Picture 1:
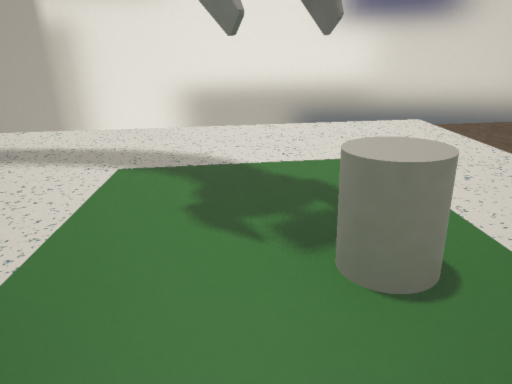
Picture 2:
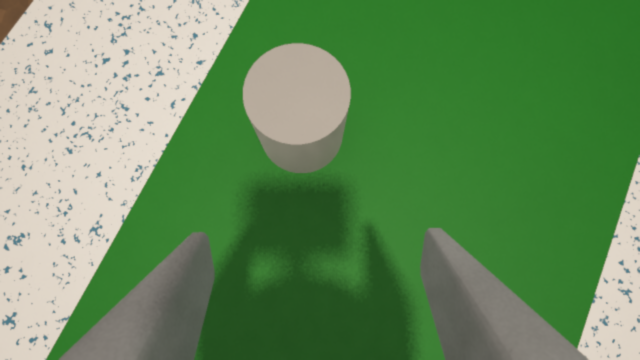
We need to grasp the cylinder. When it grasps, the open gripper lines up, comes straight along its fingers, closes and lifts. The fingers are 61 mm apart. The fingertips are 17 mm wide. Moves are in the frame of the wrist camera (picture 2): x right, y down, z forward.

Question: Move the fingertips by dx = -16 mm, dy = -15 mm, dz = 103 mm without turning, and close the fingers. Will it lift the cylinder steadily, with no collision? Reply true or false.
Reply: false
